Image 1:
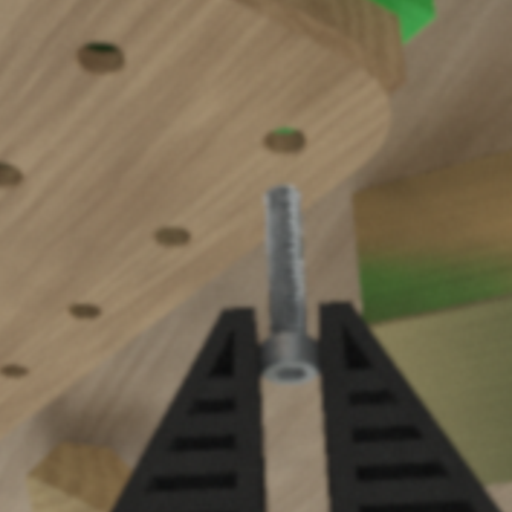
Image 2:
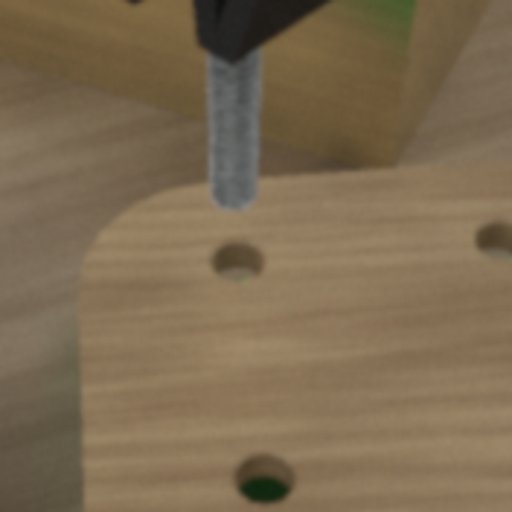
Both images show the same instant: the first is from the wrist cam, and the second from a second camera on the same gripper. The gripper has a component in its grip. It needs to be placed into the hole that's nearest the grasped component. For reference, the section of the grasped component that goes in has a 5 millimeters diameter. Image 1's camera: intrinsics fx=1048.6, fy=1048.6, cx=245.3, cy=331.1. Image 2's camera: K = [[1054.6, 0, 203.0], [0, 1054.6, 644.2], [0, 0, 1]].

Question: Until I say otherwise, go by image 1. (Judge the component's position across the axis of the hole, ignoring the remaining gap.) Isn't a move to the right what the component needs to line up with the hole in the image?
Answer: Yes

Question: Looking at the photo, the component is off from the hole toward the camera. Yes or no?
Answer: Yes

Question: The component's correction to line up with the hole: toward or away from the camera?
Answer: Away

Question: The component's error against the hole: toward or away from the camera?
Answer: Toward
